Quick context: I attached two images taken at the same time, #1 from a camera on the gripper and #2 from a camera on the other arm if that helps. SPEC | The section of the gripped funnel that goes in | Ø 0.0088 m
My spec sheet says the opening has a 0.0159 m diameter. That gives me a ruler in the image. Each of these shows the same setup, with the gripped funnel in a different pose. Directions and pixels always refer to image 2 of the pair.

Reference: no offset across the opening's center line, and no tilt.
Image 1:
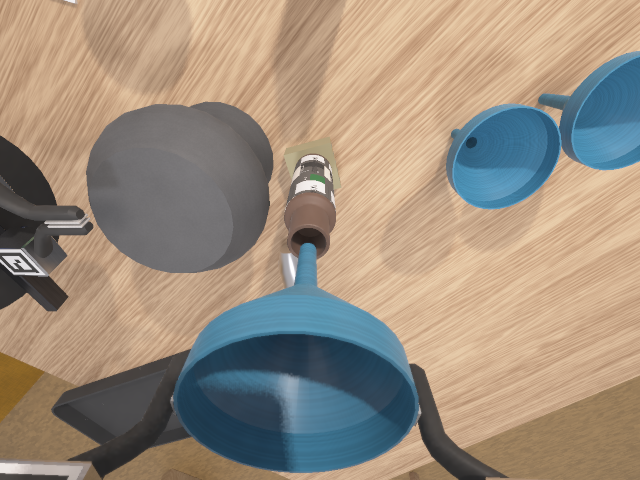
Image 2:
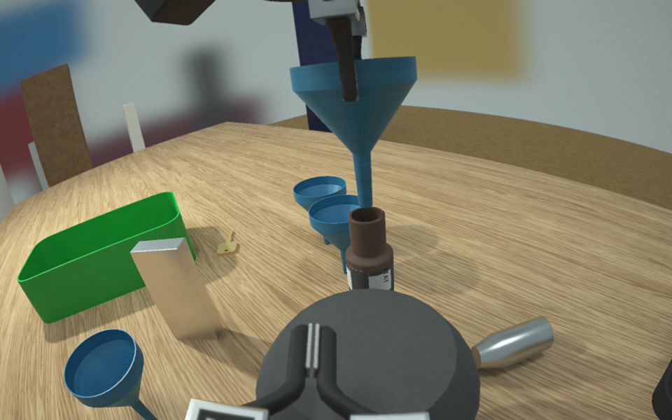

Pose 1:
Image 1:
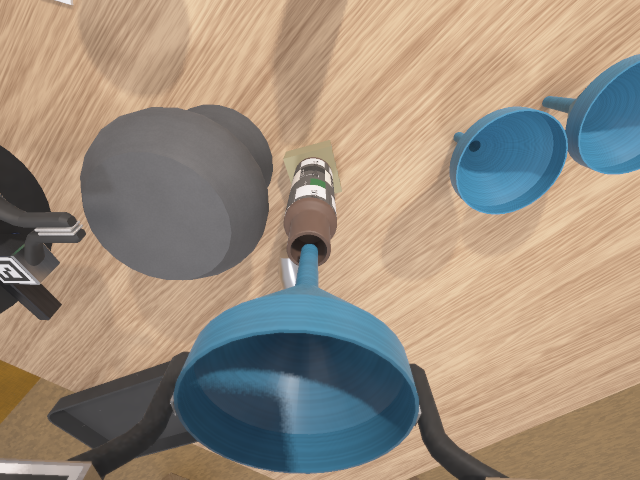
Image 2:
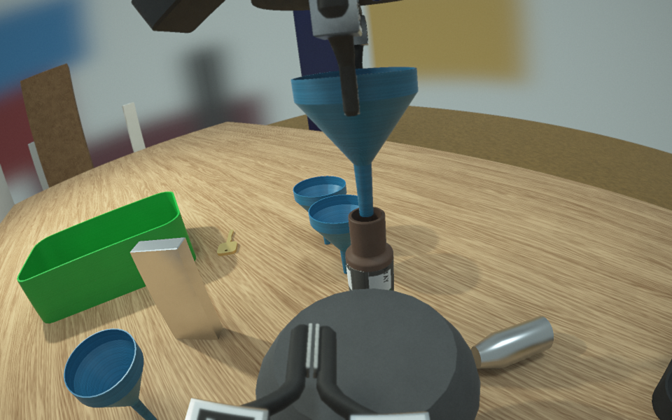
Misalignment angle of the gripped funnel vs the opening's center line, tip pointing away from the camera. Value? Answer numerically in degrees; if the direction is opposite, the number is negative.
1
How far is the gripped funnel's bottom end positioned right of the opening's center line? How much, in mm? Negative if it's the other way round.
0.0
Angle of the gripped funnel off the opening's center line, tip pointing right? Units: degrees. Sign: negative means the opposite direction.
0
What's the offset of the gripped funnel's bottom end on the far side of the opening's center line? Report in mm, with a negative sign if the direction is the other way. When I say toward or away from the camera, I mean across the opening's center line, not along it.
0.4
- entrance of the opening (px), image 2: (366, 214)

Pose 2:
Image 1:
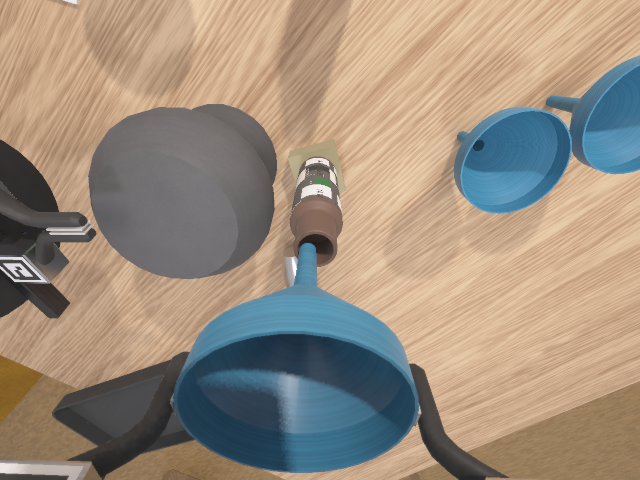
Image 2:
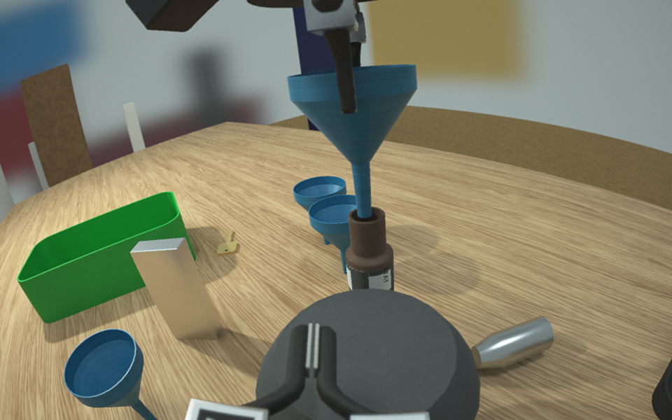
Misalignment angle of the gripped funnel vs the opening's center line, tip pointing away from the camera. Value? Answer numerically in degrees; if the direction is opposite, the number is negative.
0
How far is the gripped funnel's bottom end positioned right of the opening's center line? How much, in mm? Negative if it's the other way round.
-0.9
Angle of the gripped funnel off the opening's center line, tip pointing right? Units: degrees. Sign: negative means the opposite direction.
0
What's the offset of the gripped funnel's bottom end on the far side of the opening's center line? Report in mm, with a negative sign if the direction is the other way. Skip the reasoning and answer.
-3.3
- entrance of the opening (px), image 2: (366, 214)

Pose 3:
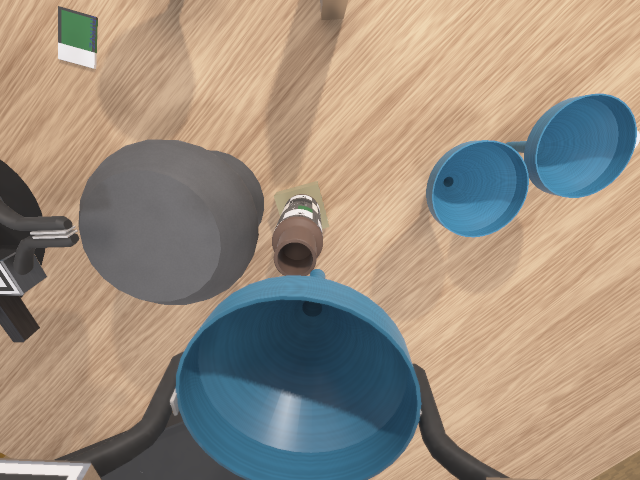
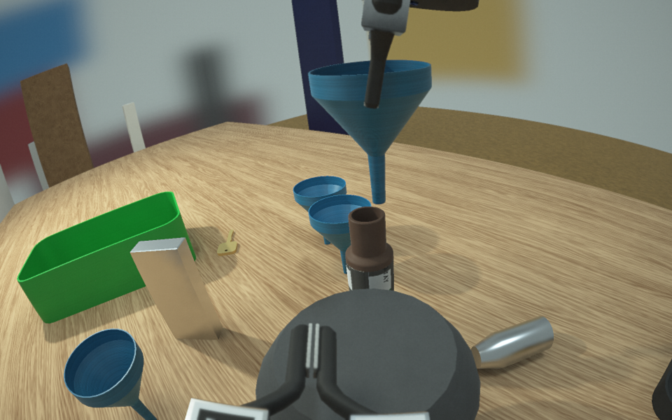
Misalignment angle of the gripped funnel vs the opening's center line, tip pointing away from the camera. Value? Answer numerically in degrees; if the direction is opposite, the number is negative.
5
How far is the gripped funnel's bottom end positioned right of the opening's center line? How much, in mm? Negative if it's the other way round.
7.0
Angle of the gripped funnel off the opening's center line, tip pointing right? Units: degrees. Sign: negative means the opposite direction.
0
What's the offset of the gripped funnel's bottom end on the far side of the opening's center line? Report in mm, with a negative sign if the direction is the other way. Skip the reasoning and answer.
10.1
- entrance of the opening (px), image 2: (366, 214)

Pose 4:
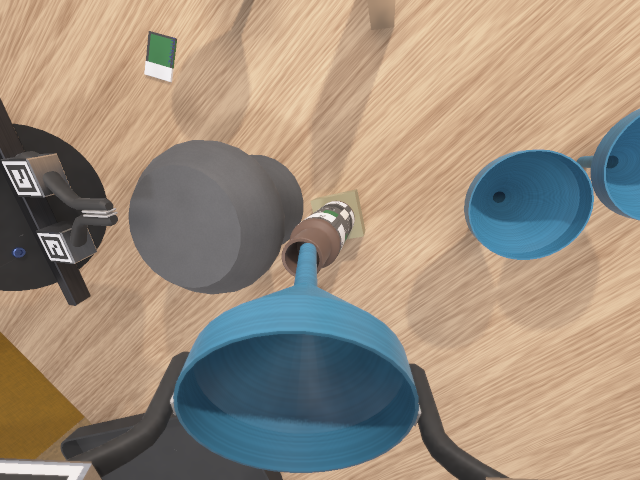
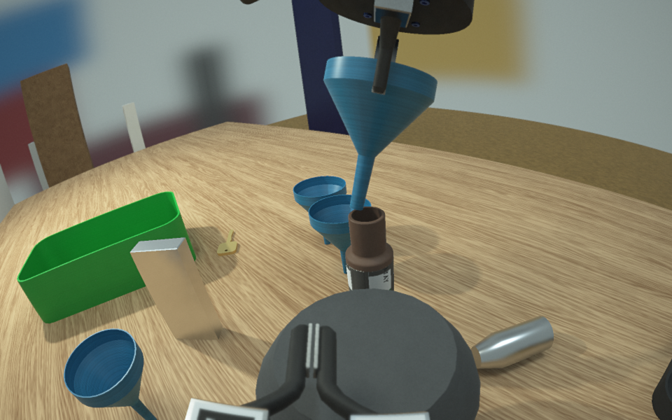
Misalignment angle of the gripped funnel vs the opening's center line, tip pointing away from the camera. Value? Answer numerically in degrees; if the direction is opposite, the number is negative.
-12
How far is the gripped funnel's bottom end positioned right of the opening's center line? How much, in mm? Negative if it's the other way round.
-5.0
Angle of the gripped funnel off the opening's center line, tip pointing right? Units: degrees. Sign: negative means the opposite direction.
-16
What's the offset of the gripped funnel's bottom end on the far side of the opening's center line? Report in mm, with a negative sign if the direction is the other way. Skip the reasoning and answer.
3.4
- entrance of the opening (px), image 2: (366, 214)
